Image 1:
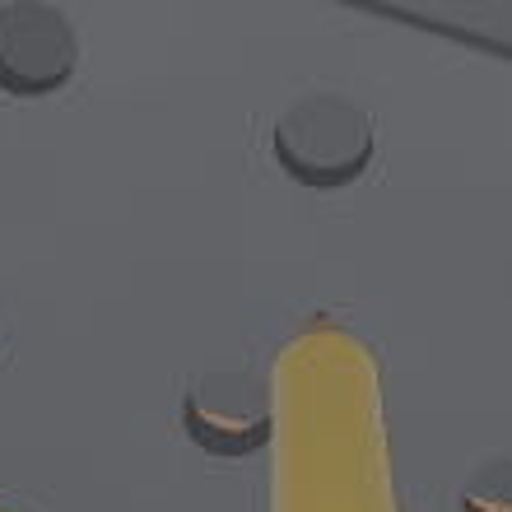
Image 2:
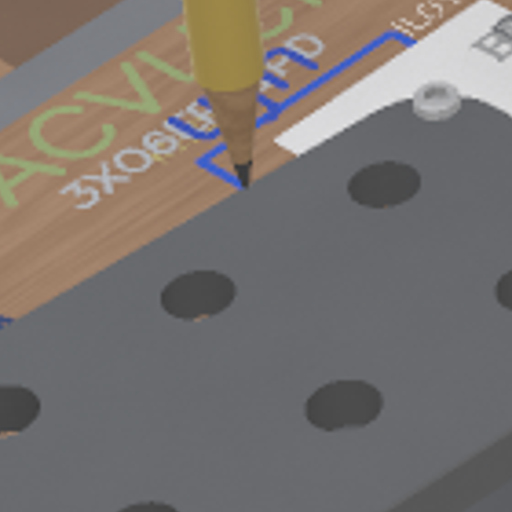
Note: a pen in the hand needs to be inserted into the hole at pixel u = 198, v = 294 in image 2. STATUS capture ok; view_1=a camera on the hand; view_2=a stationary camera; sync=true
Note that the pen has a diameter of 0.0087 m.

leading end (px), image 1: [319, 315]
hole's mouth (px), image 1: [323, 141]
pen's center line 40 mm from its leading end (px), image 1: [332, 491]
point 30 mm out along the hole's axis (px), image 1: [313, 232]
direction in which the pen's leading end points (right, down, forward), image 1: [-0.08, -0.49, 0.87]
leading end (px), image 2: [245, 186]
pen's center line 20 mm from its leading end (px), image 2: [226, 48]
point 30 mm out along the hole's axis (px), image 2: [161, 103]
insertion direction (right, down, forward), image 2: [0.09, 0.80, 0.60]
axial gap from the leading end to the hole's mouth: 20.7 mm
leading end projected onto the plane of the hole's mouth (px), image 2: [269, 317]
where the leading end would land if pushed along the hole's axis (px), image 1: [325, 246]

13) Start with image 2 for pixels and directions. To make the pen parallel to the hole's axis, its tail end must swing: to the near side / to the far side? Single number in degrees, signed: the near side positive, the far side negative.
2

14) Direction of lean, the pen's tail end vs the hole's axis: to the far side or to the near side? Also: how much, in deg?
far side, 2°

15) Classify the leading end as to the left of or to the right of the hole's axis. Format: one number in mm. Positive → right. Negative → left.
8.1

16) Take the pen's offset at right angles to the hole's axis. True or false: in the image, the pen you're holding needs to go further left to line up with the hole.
True

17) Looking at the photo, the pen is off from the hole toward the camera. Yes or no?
Yes

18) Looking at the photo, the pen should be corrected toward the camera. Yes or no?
No
